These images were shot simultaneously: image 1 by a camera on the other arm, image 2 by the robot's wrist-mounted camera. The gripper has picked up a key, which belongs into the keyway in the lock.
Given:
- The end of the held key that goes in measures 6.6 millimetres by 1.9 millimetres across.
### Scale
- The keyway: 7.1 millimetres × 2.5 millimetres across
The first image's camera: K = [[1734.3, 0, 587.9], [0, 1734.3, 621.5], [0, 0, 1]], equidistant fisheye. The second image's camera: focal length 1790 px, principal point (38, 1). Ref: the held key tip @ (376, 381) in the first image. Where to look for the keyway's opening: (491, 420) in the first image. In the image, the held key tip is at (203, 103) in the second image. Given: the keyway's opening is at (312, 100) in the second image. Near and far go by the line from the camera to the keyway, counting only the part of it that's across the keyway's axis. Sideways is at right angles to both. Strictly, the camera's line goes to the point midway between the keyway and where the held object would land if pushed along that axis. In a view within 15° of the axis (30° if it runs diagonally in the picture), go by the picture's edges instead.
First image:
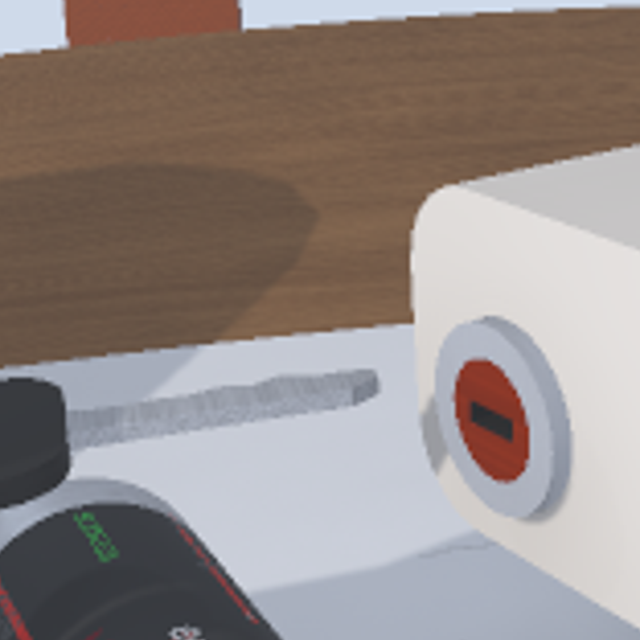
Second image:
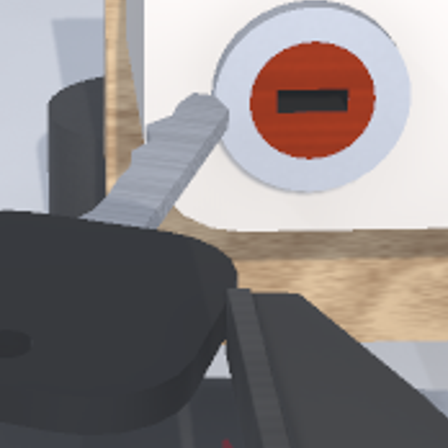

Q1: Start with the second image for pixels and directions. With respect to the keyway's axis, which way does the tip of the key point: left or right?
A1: Right
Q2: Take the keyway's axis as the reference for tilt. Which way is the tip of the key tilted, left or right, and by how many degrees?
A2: Right, 20 degrees
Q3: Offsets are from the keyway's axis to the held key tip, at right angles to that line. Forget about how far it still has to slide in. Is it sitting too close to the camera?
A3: Yes
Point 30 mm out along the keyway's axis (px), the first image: (215, 510)
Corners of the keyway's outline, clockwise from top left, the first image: (469, 398), (512, 420), (513, 443), (470, 421)
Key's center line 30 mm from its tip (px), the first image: (77, 427)
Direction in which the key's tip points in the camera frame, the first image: [0.95, -0.17, 0.25]
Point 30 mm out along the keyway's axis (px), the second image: (367, 229)
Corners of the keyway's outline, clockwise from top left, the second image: (277, 89), (348, 88), (347, 111), (276, 112)
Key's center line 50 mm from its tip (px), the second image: (16, 348)
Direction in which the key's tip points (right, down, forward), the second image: [0.35, -0.30, 0.89]
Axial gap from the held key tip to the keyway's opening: 6 mm
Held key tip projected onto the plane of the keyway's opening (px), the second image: (197, 82)
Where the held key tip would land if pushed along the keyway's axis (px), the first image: (424, 367)
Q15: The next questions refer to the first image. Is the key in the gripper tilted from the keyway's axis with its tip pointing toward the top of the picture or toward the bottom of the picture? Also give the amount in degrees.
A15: Down, 9 deg
